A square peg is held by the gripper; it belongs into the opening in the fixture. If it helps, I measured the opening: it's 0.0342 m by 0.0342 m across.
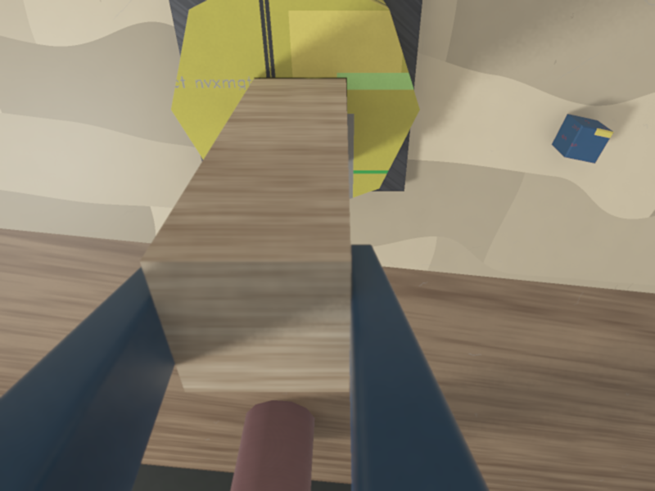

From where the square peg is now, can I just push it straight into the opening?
Yes. It's lined up and straight, so slide it straight in.
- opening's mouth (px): [303, 123]
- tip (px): [302, 124]
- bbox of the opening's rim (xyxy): [253, 77, 347, 163]
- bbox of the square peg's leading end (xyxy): [253, 78, 346, 164]
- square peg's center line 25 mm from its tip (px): [296, 150]
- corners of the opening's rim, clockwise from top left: [253, 77], [347, 77], [346, 163], [263, 163]
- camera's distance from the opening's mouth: 17.6 cm
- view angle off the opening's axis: 20°
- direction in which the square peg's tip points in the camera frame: [0.00, -0.59, 0.81]
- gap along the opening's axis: 2 mm
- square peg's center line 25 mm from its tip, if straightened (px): [296, 150]
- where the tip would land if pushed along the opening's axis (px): [302, 122]
